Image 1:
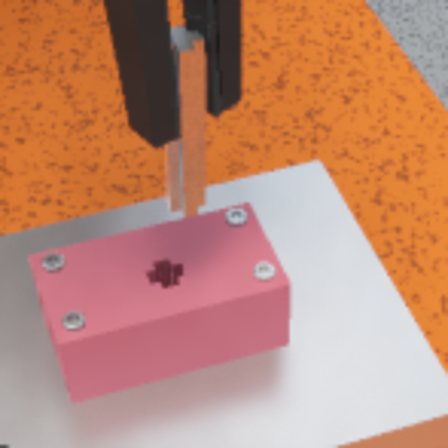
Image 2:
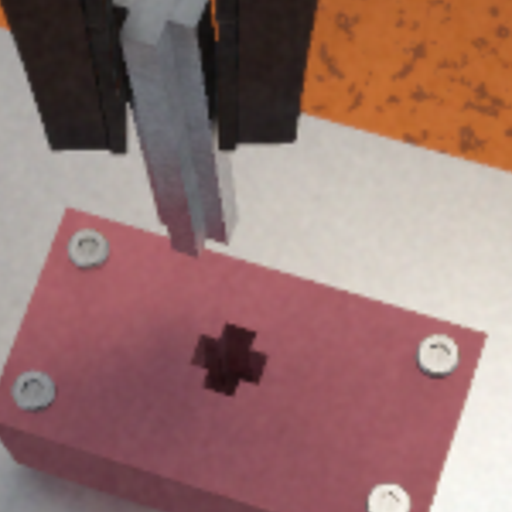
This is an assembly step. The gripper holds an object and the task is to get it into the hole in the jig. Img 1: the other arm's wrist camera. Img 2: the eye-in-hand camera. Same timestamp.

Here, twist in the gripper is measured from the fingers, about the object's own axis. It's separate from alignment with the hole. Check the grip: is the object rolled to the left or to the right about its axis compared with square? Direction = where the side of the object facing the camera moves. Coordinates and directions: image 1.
Left

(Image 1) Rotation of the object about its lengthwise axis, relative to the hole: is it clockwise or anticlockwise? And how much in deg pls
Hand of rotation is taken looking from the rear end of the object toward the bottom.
2° clockwise

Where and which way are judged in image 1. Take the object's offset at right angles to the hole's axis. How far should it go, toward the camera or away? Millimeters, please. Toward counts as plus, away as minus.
-5 mm

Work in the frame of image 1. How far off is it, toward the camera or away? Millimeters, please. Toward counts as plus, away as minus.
+5 mm

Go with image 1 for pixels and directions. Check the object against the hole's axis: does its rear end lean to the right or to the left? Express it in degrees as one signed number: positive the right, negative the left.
2
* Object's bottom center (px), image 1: [186, 204]
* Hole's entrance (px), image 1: [166, 273]
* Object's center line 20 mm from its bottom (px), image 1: [184, 130]
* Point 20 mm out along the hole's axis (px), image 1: [160, 212]
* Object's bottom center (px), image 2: [198, 221]
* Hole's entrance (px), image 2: [229, 359]
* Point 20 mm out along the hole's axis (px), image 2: [224, 301]
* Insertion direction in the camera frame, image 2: [0.07, 0.18, 0.98]
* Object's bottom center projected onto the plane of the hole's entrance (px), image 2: [209, 308]
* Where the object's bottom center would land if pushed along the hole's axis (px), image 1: [192, 285]
